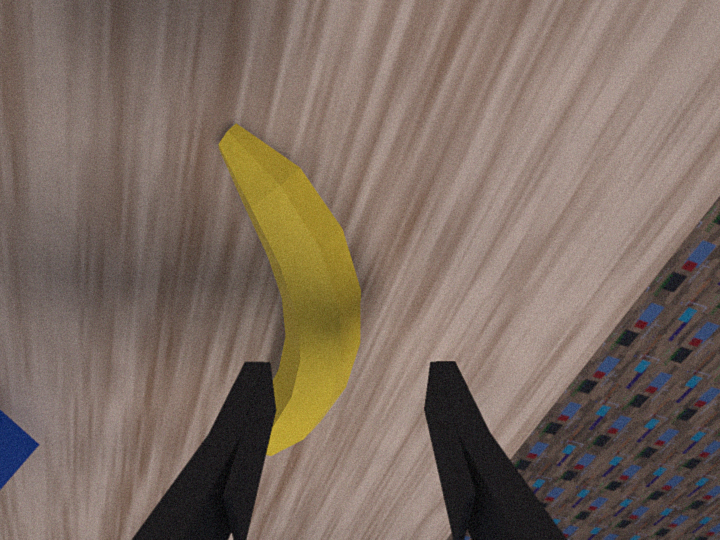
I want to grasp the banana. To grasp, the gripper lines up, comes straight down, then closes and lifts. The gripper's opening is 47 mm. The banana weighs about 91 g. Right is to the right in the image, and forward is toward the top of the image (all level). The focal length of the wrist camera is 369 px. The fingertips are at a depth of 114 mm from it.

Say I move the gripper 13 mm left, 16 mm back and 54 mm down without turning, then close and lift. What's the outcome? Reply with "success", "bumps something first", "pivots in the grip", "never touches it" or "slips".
success

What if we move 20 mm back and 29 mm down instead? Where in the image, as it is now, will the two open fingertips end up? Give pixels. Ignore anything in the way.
(292, 372) and (409, 372)
